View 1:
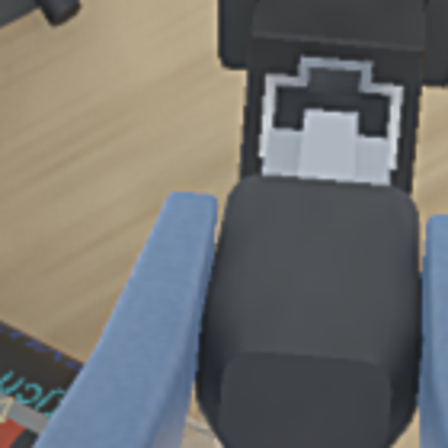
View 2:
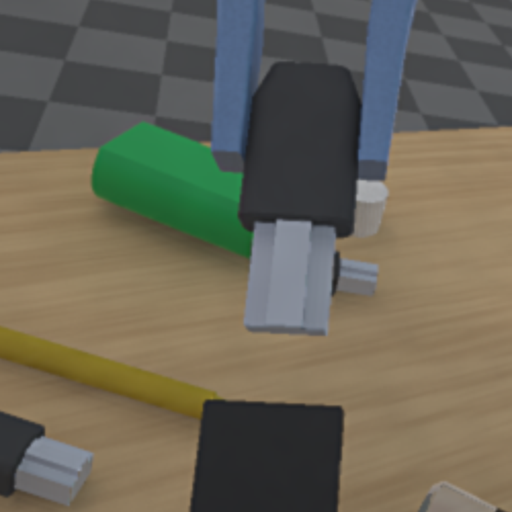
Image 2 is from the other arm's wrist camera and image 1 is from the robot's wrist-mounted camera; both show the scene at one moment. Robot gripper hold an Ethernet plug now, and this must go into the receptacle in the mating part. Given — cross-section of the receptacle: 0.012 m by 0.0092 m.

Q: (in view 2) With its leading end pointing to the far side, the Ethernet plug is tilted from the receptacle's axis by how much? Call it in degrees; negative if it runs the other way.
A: 0

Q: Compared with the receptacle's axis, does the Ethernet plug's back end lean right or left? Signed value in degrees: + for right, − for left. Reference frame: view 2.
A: 0

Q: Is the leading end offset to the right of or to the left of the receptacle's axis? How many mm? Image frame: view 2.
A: 0.0 mm
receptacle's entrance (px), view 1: (330, 121)
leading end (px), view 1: (326, 164)
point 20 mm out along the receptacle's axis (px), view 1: (322, 215)
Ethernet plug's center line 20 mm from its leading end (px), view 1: (317, 270)
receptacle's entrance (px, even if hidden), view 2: (279, 405)
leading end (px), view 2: (286, 331)
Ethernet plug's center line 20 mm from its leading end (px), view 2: (299, 196)
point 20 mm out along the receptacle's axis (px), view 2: (293, 260)
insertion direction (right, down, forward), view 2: [-0.05, 0.92, -0.39]
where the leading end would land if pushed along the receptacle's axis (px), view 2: (279, 405)
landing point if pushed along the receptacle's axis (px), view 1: (330, 121)
